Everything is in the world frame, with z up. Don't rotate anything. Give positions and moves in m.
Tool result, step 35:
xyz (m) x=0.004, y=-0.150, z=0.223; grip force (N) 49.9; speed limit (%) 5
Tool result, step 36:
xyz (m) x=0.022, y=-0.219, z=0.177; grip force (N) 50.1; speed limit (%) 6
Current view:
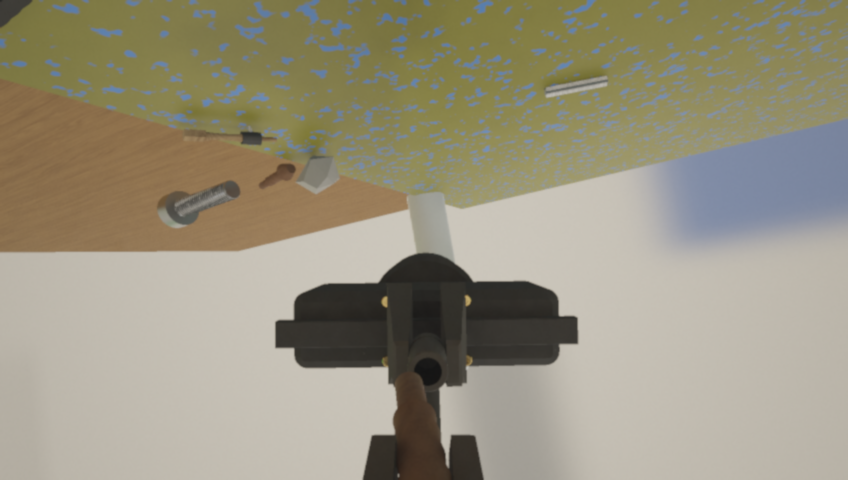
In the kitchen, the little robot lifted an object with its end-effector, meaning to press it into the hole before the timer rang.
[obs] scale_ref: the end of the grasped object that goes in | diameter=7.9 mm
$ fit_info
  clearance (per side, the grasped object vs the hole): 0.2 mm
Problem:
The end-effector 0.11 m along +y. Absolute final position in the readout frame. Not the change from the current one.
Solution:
x=0.022, y=-0.109, z=0.177

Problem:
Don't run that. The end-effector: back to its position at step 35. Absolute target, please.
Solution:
x=0.004, y=-0.150, z=0.223

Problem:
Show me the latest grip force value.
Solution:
50.1 N
